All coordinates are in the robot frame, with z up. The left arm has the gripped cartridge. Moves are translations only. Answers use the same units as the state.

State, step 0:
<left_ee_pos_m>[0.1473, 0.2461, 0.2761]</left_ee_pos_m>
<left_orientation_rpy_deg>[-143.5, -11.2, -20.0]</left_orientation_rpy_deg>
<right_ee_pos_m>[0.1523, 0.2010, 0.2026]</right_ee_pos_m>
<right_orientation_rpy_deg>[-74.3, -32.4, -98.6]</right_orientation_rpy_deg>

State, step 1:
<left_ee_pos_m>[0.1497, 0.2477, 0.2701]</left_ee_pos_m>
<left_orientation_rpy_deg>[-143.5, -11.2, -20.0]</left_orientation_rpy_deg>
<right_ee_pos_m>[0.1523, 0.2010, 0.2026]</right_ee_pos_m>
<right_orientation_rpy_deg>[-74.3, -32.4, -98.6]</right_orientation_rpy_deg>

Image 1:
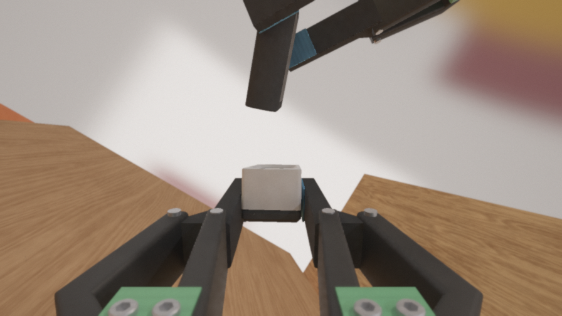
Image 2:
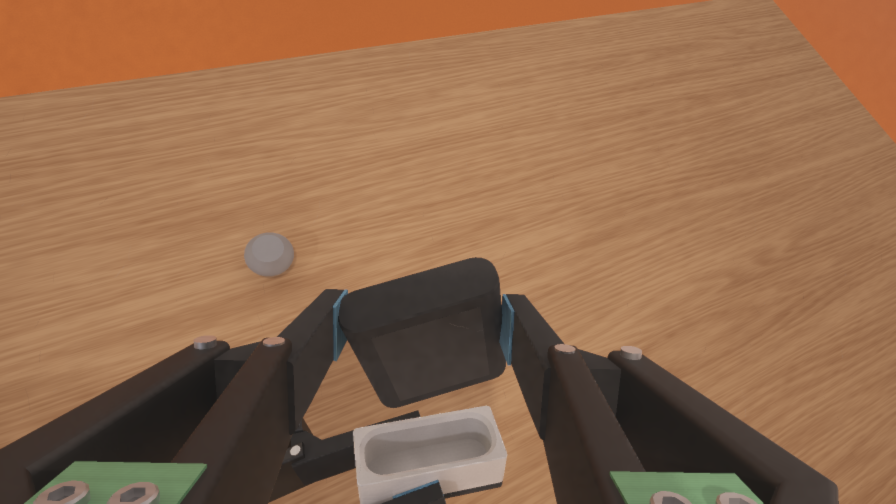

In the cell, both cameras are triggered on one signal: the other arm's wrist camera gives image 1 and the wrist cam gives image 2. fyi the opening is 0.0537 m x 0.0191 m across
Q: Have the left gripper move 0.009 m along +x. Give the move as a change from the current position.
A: [0.0090, 0.0000, 0.0000]

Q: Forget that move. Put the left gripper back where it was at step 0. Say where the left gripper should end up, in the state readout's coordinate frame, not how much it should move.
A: [0.1473, 0.2461, 0.2761]

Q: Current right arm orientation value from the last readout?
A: [-74.3, -32.4, -98.6]
